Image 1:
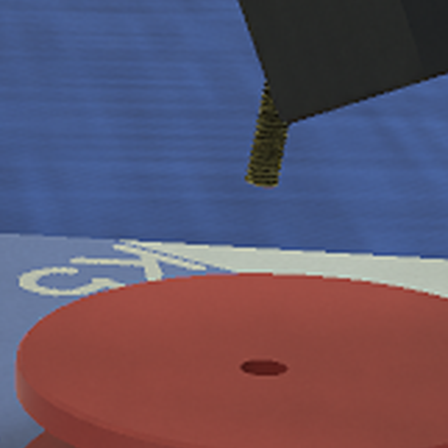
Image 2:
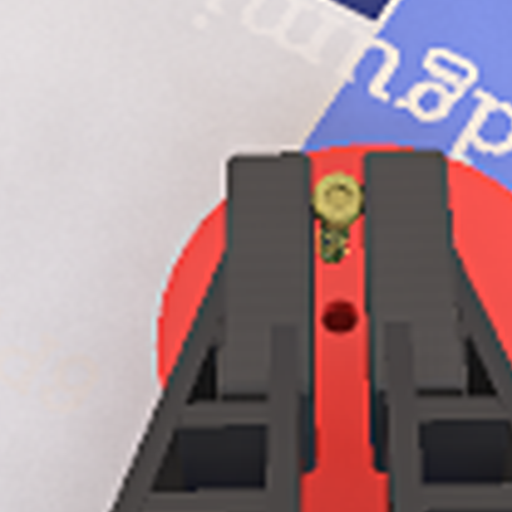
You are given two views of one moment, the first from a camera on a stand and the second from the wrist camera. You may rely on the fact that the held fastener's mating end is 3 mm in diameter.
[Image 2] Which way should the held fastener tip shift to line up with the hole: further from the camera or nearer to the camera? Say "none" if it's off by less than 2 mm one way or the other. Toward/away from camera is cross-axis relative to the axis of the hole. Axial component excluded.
none

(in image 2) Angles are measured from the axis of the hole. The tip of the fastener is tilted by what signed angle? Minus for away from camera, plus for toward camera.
-7°

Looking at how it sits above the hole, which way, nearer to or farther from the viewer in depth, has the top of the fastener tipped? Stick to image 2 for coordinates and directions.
Toward the viewer

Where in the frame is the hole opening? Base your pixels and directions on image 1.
(263, 367)

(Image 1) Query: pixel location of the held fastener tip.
(260, 182)

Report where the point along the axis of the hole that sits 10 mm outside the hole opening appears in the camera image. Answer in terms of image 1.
(270, 258)

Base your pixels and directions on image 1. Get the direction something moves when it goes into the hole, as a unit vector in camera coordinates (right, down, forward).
[-0.08, 0.98, 0.18]

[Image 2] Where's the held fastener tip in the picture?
(331, 250)

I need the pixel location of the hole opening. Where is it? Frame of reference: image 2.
(339, 317)

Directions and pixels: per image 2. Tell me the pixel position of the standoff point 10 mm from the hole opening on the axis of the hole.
(339, 285)

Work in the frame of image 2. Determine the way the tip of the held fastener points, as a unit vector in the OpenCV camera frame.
[-0.05, 0.27, 0.96]

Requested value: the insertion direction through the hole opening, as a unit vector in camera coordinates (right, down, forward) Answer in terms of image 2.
[-0.01, 0.39, 0.92]

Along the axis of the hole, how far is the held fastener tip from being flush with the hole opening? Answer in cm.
1.69 cm

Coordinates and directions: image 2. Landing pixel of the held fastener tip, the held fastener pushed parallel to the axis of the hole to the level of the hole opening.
(331, 307)

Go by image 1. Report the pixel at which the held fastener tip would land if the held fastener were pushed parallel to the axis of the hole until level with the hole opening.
(249, 370)
